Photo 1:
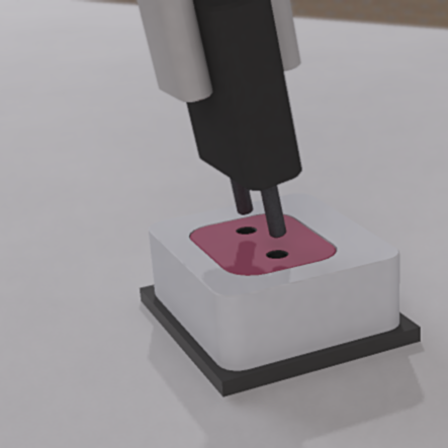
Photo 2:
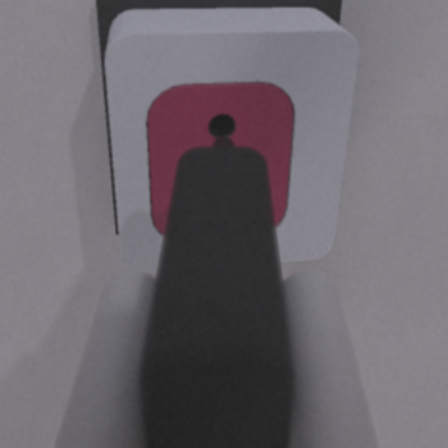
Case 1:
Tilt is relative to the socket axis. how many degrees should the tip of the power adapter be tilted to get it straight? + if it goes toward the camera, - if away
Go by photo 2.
+2°
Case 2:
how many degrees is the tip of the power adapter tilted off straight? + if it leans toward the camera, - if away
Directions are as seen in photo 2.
-2°
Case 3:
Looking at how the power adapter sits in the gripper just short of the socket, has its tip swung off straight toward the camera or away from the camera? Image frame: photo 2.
Its tip has swung 2° away from the camera.
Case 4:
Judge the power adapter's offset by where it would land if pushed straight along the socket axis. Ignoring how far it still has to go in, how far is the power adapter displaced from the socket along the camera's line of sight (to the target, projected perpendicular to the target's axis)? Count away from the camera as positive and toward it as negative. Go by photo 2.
+1.4 mm
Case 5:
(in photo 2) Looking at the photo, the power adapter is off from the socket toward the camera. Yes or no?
No
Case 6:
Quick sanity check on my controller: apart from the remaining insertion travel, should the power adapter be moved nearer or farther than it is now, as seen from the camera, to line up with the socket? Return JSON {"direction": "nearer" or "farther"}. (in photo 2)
{"direction": "nearer"}
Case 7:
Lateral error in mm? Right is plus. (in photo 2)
-0.6 mm
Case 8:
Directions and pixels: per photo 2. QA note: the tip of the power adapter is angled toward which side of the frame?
Right
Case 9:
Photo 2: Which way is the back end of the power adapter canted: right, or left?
It's canted left.
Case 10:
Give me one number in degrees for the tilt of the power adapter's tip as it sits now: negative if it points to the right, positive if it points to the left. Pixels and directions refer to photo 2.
-8°
